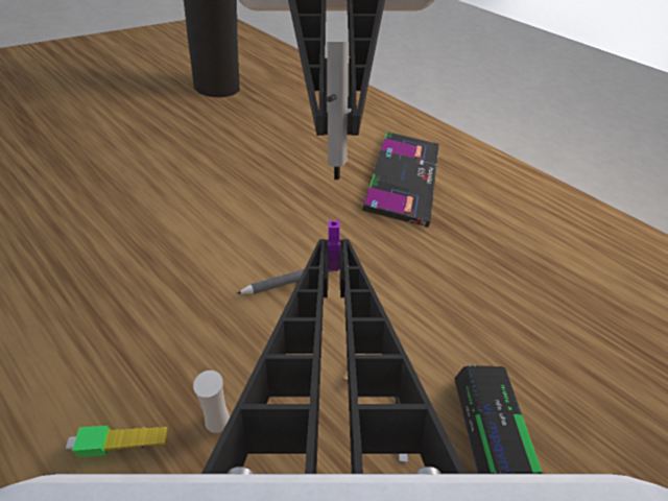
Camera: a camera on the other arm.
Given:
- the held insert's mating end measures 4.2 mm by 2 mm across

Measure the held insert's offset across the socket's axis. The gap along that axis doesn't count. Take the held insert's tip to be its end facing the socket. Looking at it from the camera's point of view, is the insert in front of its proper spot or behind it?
front

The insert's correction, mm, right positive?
-1.5 mm

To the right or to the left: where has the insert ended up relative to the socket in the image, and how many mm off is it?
To the right, 1.5 mm
